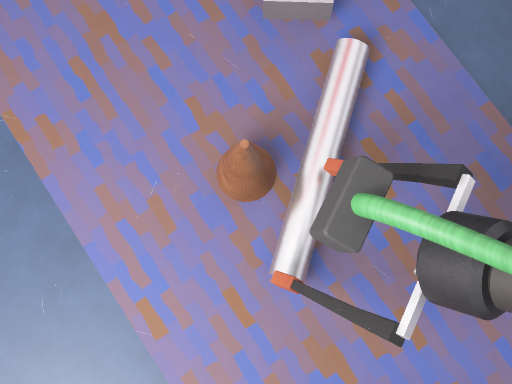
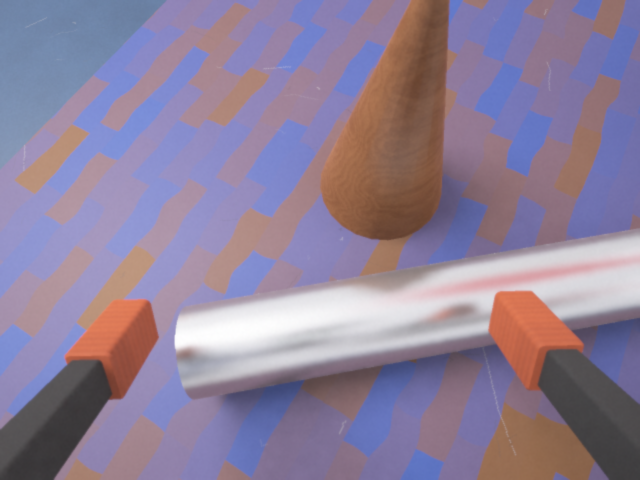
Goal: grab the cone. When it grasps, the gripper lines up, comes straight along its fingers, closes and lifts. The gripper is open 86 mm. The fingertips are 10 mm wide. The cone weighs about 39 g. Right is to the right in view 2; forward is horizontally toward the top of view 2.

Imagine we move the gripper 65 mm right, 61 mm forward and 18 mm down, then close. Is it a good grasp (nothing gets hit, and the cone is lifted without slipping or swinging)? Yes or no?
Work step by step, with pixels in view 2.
Open fingertips: [383, 156] and [624, 150]
Their height above the table: 25 mm
Way in: a finger hits the cone at [392, 151].
Answer: No
